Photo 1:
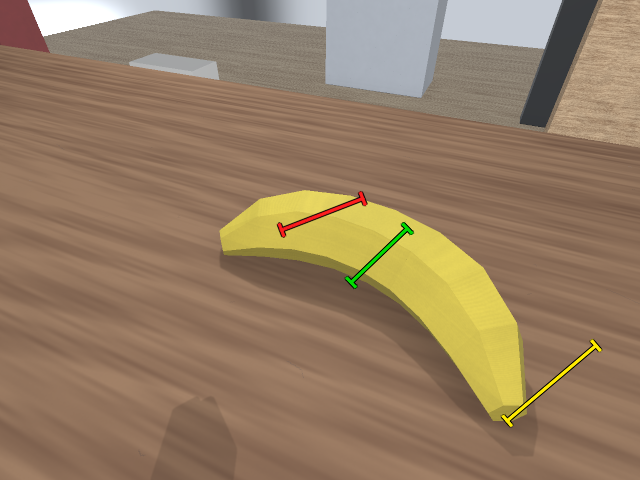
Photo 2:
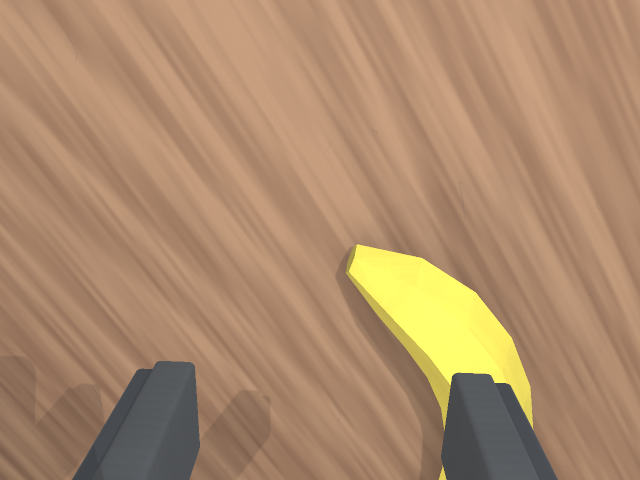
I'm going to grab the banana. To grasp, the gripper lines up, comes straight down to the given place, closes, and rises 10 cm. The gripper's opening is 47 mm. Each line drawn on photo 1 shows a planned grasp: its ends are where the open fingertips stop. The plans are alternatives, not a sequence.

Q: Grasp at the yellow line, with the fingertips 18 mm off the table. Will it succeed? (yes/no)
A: no

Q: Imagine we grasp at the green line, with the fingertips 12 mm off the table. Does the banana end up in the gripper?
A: Yes

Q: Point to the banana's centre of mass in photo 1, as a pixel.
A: (371, 259)
